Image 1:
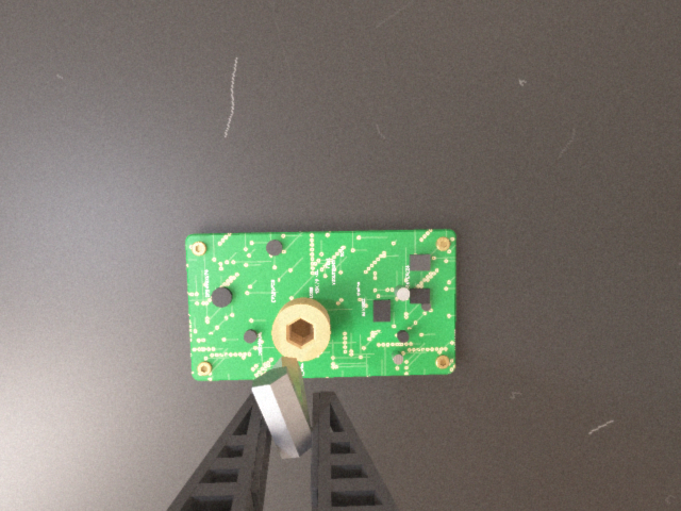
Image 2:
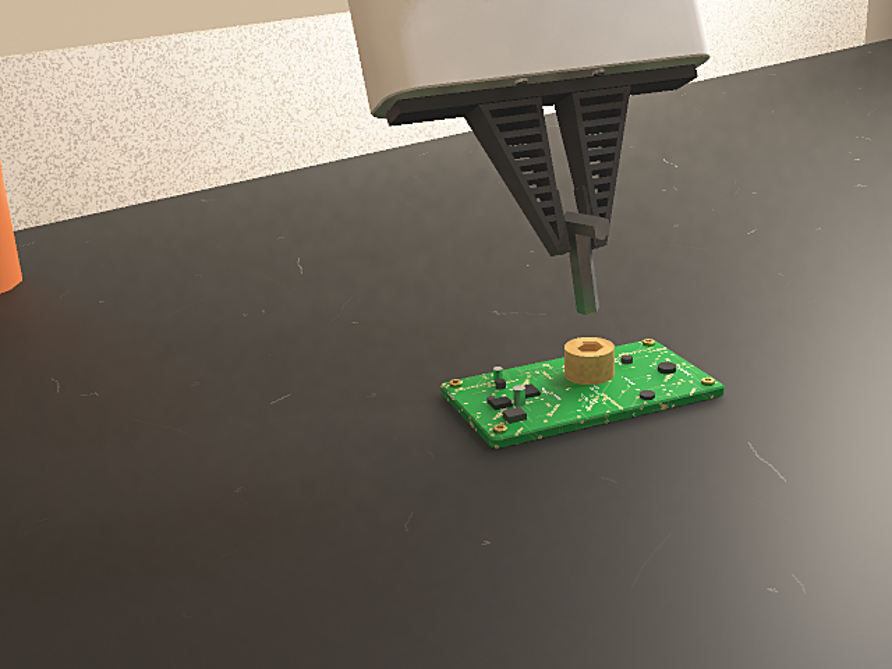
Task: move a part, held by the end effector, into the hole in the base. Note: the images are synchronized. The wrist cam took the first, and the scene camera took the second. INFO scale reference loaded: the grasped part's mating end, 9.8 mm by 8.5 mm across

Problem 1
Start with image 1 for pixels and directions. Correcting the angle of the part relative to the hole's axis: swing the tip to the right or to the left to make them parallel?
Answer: right
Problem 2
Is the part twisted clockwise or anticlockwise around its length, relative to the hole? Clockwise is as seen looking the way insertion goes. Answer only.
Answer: anticlockwise
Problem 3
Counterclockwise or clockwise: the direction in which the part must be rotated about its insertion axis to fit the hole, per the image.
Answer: clockwise
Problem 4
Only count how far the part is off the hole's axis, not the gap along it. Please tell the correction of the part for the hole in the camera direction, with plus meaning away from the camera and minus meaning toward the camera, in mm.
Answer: -9 mm
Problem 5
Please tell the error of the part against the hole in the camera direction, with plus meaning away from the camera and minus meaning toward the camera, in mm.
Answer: +9 mm
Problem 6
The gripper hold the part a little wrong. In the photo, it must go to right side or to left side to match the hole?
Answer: Right side
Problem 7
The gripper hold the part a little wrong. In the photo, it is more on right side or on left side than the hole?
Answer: Left side
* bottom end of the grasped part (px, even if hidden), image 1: x=286, y=368
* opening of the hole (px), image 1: x=301, y=332
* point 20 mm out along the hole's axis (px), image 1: x=296, y=350
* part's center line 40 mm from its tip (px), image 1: x=291, y=430
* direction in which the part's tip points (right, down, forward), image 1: [-0.15, -0.09, 0.98]
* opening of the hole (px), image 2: x=589, y=346
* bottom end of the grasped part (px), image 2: x=588, y=310
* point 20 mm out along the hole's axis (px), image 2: x=589, y=301
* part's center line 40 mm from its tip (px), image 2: x=576, y=221
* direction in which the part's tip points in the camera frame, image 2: [0.17, 0.90, 0.40]
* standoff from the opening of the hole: 12 mm
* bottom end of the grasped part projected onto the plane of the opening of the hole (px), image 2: x=588, y=337
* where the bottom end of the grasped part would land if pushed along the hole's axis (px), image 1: x=290, y=356
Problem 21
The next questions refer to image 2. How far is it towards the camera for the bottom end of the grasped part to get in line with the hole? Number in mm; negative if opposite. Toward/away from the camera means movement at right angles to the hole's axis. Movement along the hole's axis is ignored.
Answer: 9
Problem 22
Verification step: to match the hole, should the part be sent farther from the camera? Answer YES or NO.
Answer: NO
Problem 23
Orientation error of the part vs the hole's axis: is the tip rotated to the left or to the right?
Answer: right
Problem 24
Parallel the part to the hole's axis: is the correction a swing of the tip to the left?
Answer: yes
